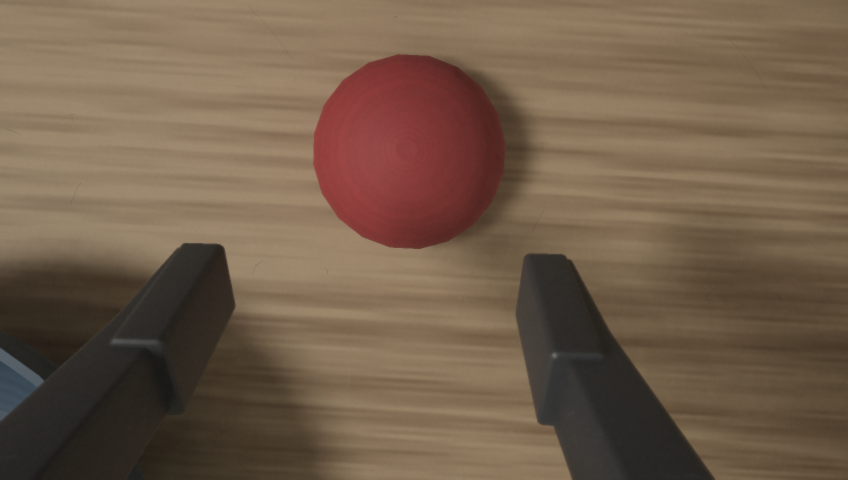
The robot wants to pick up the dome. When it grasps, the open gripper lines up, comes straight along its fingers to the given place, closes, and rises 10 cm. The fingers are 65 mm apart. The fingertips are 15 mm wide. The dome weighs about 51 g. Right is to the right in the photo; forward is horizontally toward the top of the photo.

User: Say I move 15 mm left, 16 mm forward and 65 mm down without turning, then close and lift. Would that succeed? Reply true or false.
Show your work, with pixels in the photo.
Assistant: Open fingertips: [253, 196] and [443, 202]
Their height above the table: 14 mm
Way in: a finger hits the dome at [447, 197].
Answer: false

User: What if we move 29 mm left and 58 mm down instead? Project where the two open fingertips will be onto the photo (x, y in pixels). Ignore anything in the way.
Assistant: [205, 245] and [401, 251]

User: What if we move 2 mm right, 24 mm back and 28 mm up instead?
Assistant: [191, 440] and [555, 450]
